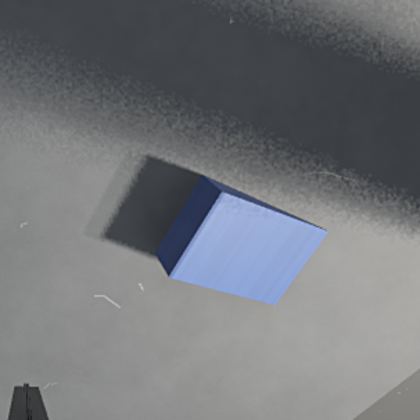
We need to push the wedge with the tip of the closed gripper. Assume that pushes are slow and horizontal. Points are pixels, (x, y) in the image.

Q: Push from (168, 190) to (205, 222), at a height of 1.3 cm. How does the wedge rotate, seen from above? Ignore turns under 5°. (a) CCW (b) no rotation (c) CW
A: b
